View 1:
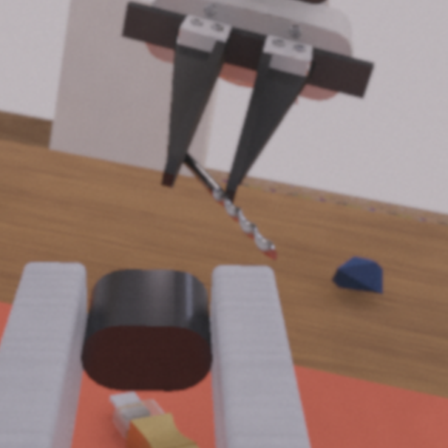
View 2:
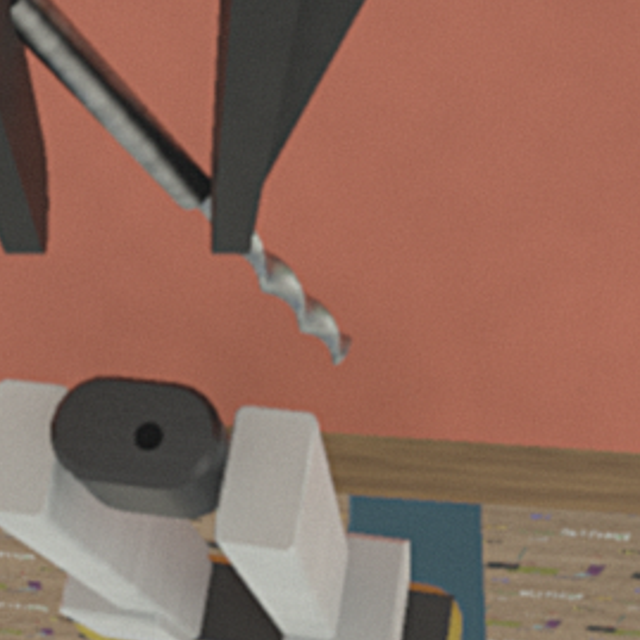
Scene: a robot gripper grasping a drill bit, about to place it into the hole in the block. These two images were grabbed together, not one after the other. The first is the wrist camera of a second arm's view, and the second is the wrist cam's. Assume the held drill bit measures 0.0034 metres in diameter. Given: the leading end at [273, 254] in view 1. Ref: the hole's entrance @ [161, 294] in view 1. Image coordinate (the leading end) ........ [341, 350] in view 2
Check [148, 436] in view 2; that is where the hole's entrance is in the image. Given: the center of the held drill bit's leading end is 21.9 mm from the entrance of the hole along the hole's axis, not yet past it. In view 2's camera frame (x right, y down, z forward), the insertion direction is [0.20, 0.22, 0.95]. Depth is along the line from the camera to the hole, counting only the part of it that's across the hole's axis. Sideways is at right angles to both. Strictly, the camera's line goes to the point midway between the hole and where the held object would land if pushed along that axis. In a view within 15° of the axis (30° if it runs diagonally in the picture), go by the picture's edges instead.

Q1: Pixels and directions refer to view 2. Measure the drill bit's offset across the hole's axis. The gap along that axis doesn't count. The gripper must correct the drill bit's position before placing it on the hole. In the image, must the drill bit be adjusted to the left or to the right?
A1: To the left

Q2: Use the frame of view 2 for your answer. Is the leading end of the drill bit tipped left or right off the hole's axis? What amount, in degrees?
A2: 16° right

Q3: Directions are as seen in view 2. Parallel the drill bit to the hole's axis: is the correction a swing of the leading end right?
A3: No

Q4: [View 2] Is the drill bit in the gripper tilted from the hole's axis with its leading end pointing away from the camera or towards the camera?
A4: Towards

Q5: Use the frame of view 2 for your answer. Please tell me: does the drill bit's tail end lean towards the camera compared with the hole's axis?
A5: No

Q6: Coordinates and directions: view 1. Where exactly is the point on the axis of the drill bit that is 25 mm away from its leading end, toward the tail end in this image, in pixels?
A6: [227, 203]

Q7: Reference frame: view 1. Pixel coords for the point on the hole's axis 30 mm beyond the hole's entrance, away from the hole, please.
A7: [163, 212]

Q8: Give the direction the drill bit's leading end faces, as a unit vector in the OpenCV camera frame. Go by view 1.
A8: [0.35, 0.34, -0.87]

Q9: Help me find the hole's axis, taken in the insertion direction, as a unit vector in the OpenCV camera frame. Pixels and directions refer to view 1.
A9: [0.01, 0.40, -0.92]

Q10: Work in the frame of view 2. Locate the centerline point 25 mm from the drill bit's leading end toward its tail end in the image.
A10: [228, 228]

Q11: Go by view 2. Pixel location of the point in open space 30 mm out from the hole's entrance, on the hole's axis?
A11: [84, 346]

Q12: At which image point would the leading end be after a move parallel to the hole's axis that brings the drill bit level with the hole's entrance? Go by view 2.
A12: [352, 417]

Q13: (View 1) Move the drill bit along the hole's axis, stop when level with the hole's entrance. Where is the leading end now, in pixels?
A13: [288, 318]
